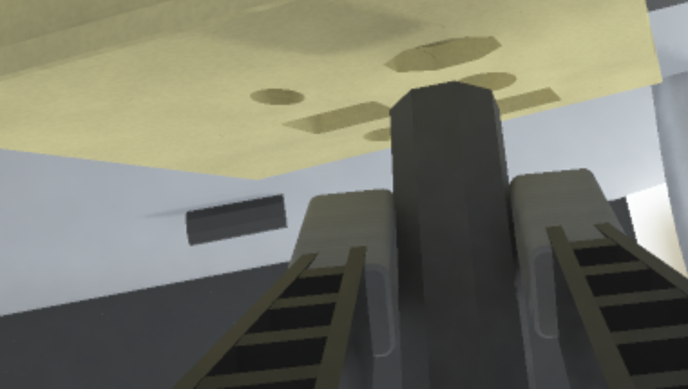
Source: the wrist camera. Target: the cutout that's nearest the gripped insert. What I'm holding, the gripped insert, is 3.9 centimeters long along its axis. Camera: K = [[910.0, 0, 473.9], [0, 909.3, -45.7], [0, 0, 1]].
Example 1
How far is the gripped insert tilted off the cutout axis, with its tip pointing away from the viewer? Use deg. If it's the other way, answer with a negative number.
+18.7

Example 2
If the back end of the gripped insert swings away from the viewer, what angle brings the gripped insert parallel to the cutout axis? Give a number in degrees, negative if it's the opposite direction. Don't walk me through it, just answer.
+18.7

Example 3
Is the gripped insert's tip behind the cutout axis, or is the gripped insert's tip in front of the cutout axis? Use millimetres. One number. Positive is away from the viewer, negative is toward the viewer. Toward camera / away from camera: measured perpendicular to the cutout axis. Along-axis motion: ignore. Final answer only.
-3.3

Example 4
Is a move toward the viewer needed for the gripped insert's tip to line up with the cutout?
No

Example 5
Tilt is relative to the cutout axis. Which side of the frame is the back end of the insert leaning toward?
Left

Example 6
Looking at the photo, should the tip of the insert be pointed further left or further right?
It should be pointed further left.

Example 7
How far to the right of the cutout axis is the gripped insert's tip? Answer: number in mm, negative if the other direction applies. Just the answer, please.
-1.2
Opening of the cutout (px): [443, 55]
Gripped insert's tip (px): [445, 109]
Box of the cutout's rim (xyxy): [385, 36, 501, 72]
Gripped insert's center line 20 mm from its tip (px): [458, 261]
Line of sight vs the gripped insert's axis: 61.3°
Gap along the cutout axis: 7.9 mm
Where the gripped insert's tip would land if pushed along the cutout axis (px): [434, 51]
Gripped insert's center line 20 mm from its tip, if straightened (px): [475, 268]
